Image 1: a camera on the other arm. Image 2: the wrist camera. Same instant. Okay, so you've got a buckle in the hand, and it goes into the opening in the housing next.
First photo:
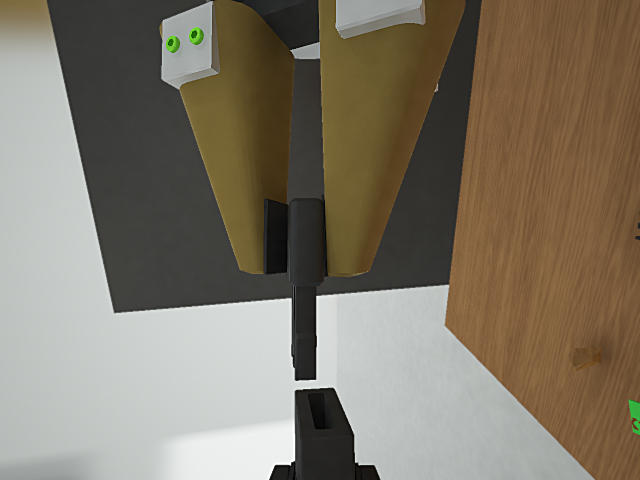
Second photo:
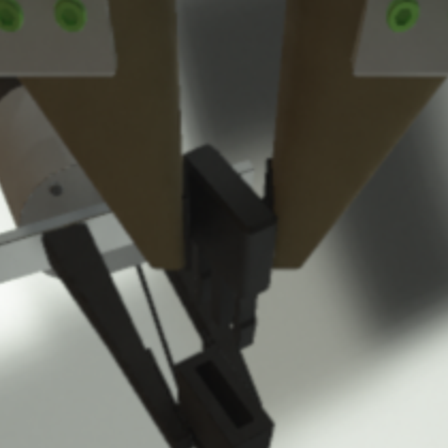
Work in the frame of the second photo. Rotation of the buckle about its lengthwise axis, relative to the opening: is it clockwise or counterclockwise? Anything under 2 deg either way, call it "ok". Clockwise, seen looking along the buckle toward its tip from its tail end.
ok
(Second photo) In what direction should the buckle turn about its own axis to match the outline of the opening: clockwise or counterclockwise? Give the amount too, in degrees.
0 deg
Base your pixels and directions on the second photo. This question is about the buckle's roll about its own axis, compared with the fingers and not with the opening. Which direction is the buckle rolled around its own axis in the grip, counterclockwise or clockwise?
Counterclockwise
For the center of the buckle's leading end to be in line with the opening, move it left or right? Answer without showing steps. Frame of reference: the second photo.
Right
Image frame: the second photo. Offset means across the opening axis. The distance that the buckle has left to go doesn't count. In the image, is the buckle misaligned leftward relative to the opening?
Yes
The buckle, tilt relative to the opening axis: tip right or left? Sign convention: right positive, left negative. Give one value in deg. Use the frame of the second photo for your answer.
+1
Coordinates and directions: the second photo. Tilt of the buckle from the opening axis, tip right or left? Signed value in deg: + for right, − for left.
+1
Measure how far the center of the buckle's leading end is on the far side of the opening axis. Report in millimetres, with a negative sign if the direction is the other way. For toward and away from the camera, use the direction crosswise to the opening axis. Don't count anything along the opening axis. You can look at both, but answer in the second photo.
+11.9
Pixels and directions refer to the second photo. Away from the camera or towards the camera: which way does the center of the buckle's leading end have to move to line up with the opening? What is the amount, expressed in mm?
Towards, 11.9 mm
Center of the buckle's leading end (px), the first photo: (302, 365)
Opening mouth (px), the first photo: (320, 408)
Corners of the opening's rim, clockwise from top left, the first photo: (307, 393), (324, 392), (336, 428), (315, 429)
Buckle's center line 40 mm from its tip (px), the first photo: (303, 215)
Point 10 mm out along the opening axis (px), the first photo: (320, 374)
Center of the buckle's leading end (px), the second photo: (224, 320)
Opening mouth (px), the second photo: (223, 393)
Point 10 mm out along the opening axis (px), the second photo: (224, 372)
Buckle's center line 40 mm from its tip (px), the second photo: (227, 195)
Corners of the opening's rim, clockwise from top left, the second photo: (193, 367), (210, 359), (255, 420), (237, 429)
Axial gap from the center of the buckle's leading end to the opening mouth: 16.3 mm
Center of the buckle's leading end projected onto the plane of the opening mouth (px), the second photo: (222, 357)
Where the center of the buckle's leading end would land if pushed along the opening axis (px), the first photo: (302, 428)
